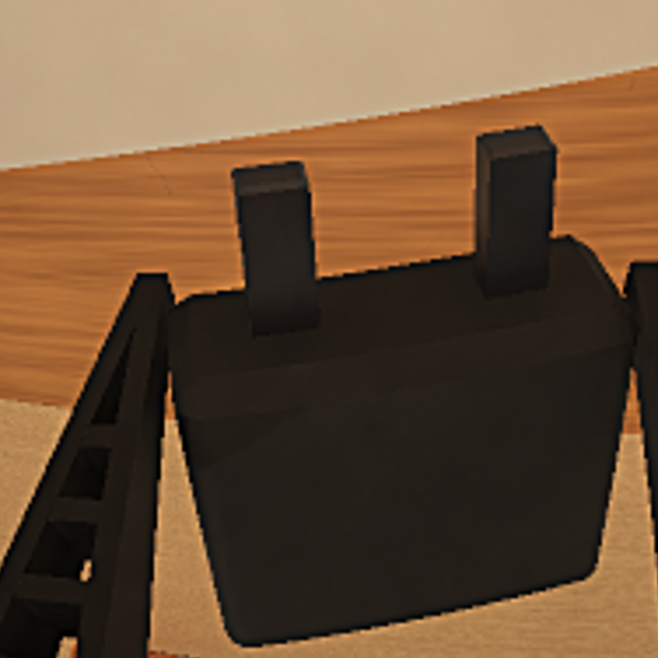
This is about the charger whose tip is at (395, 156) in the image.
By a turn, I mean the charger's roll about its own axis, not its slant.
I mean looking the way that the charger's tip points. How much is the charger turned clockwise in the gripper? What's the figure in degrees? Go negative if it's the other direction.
13
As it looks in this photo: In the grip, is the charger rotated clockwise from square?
no
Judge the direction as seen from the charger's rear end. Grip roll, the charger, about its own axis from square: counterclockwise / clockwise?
clockwise
